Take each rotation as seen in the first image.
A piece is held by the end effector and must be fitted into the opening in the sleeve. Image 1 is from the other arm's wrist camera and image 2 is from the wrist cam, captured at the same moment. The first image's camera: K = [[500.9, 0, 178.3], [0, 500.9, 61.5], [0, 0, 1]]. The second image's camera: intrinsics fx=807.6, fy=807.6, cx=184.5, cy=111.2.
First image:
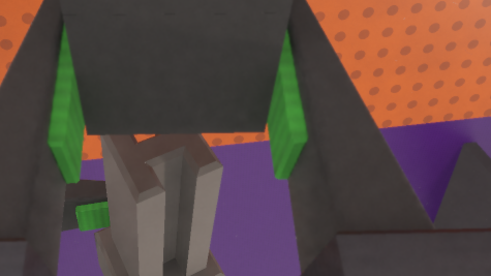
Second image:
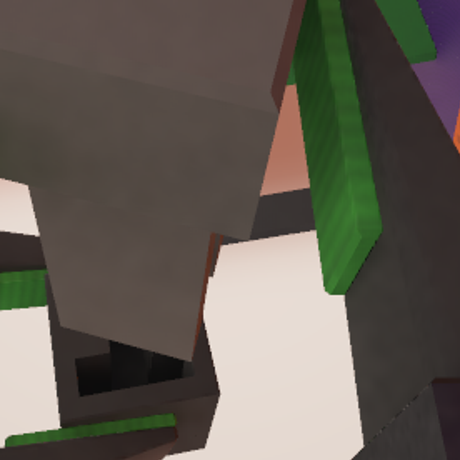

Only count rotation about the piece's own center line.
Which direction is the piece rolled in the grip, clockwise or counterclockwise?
Counterclockwise
